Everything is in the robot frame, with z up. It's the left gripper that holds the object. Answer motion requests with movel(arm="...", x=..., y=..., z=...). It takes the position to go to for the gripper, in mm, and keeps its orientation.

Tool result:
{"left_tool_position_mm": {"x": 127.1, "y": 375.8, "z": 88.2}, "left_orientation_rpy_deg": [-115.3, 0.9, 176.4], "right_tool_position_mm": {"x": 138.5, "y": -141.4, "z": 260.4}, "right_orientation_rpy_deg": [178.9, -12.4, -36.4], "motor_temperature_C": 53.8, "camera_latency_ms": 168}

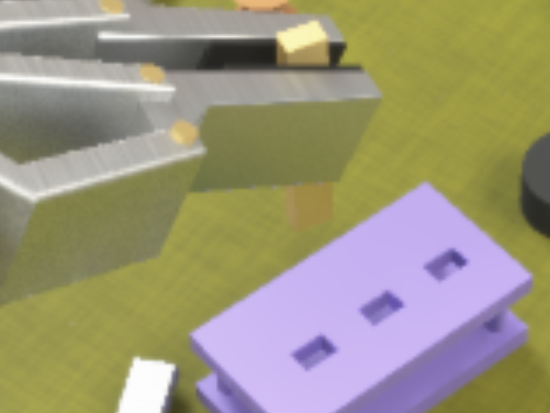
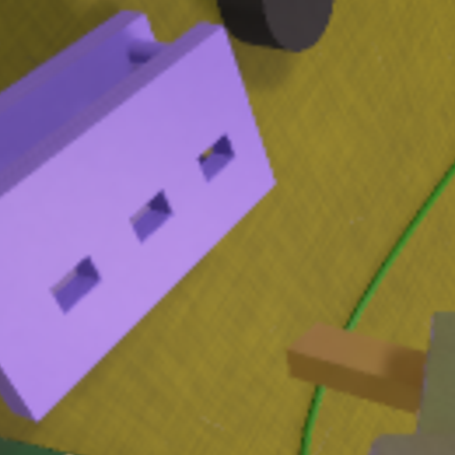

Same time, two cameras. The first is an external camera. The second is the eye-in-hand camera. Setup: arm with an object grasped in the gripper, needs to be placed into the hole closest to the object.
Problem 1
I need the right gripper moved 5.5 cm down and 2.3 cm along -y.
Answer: movel(arm="right", x=138.5, y=-164.4, z=205.4)
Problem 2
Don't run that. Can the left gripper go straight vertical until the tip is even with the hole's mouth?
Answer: movel(arm="left", x=127.1, y=375.8, z=40.3)
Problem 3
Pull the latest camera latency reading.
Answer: 168 ms
